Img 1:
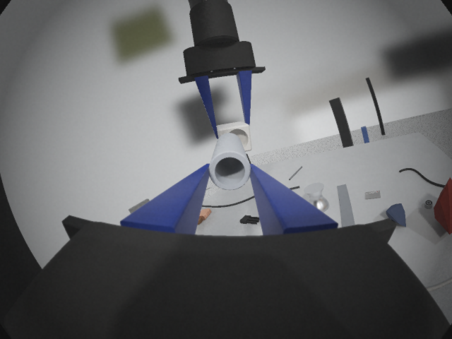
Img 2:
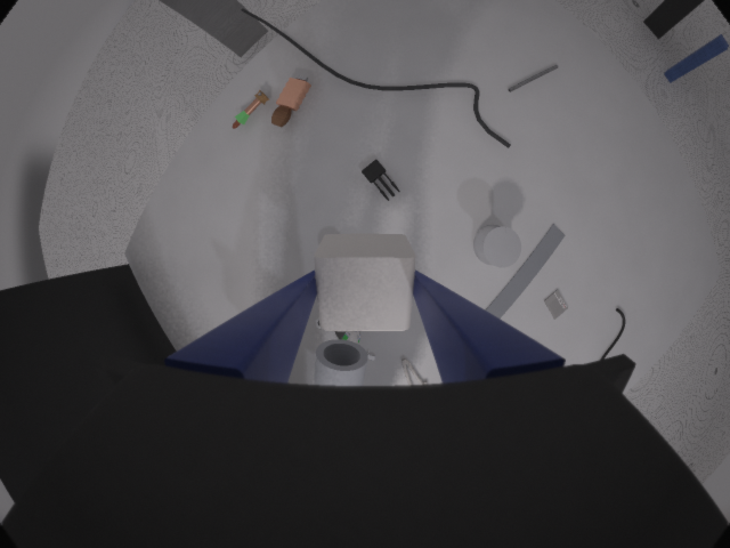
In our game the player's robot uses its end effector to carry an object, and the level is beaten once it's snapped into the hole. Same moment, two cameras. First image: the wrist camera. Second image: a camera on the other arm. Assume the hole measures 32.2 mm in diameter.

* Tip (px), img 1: [229, 145]
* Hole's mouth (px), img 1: [237, 140]
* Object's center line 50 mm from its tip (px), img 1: [229, 156]
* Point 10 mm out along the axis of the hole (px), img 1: [238, 141]
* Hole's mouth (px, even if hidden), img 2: [368, 313]
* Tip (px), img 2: [341, 354]
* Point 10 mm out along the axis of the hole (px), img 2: [368, 327]
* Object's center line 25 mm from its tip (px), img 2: [338, 383]
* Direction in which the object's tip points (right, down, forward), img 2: [0.14, -0.93, -0.34]
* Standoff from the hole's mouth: 28 mm
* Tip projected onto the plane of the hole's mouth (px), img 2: [339, 315]
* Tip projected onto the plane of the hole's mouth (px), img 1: [226, 140]
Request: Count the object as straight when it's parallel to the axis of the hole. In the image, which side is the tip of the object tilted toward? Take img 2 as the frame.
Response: Right
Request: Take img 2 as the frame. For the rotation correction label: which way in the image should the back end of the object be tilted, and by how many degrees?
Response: Right, 8.0°
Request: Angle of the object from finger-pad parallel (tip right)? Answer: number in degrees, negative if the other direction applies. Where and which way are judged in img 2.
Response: -0.7
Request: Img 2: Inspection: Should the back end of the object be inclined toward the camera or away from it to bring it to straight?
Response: The back end should be inclined 3.0° away from the camera.
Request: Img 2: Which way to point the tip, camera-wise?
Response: Toward the camera.
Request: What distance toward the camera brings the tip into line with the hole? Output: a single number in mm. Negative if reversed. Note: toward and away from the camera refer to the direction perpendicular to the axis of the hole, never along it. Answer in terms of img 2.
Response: -2
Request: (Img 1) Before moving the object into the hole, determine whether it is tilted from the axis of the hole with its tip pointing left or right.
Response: Right
